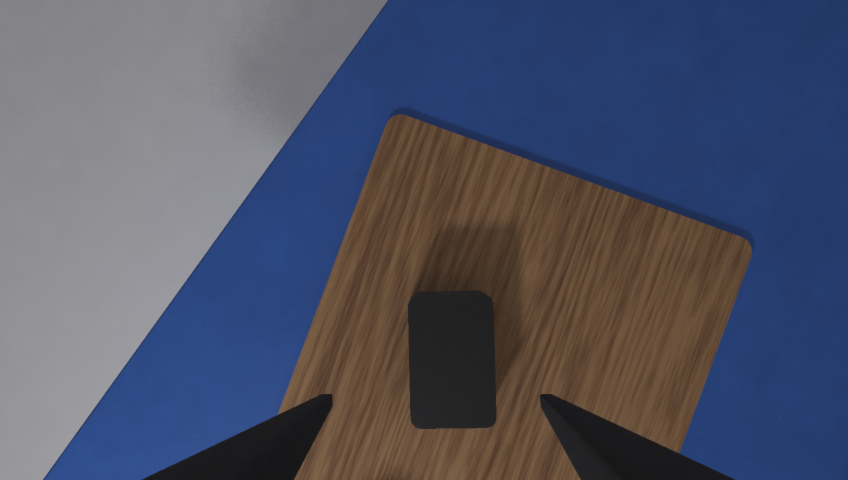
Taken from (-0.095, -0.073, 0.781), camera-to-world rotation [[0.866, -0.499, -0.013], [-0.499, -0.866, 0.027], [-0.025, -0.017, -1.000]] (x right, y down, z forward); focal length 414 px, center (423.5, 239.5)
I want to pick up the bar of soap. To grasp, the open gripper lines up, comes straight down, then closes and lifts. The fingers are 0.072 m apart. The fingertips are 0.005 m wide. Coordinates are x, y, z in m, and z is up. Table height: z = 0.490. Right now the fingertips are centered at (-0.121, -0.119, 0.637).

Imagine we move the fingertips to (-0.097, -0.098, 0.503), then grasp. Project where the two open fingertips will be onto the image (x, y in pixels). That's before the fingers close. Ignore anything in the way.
(396, 281) and (504, 280)

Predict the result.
The fingers miss it, and close on air.

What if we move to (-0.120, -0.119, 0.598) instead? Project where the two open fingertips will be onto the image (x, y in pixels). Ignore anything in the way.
(354, 367) and (518, 367)

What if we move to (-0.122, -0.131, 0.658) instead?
(332, 464) and (577, 465)

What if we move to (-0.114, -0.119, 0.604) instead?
(365, 364) and (534, 363)

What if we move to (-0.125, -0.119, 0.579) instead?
(354, 360) and (502, 360)
